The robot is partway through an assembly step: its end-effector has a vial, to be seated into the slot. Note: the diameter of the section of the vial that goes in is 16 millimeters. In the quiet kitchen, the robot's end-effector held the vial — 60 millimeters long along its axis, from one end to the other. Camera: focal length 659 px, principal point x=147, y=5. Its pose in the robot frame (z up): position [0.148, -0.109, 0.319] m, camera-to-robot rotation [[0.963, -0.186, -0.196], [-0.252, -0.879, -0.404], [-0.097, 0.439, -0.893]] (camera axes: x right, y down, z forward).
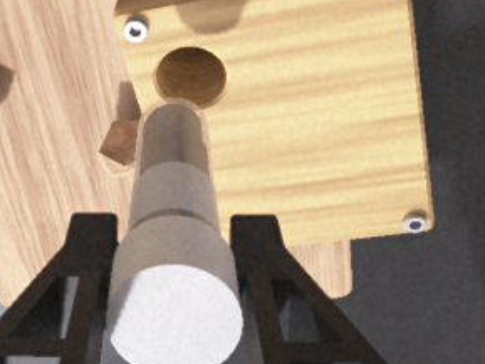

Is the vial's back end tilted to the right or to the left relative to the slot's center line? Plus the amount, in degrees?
3° right
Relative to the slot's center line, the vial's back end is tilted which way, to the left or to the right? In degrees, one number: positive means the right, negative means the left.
3
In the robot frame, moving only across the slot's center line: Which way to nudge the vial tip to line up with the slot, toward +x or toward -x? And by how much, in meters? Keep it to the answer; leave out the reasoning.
0.0032 m +x
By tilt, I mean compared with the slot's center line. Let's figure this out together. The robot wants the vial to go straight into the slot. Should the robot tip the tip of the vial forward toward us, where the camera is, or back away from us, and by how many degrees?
Forward toward us, 10 degrees.
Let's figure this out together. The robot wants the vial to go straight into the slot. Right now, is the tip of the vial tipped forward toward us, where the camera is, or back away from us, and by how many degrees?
Back away from us, 10 degrees.
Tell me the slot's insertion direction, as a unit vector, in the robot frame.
[0.00, 0.00, -1.00]
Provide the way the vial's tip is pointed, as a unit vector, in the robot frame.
[-0.10, -0.15, -0.98]
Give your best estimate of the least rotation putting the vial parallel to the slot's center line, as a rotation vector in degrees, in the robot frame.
[9, -6, 0]
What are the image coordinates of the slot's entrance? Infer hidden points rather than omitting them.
x=191, y=78
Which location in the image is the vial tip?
x=173, y=127
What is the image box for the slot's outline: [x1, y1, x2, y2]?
[156, 48, 226, 108]
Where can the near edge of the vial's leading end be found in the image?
x=175, y=98
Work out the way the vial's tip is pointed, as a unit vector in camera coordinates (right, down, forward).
[0.04, -0.28, 0.96]
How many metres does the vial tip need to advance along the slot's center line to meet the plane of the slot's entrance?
0.0201 m
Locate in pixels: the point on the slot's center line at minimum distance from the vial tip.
x=187, y=126
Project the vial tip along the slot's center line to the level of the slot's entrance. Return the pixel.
x=178, y=79
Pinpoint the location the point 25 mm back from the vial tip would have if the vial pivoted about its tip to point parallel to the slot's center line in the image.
x=165, y=205
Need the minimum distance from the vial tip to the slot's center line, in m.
0.0033
